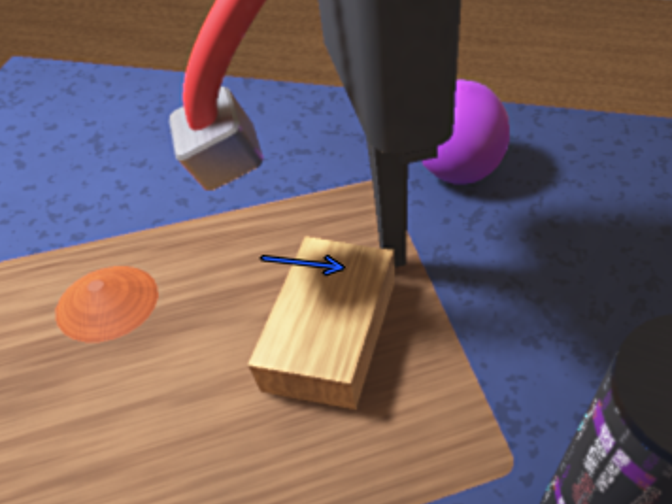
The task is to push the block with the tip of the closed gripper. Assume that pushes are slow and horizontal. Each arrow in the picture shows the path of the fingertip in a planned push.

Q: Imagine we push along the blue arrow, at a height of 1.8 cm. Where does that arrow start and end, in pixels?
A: From (263, 258) to (341, 267)

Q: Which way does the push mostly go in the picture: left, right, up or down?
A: right

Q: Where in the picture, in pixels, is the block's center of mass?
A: (329, 318)

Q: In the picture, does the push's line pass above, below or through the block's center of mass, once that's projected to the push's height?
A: Above it

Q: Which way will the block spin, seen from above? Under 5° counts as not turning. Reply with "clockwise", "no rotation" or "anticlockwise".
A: clockwise
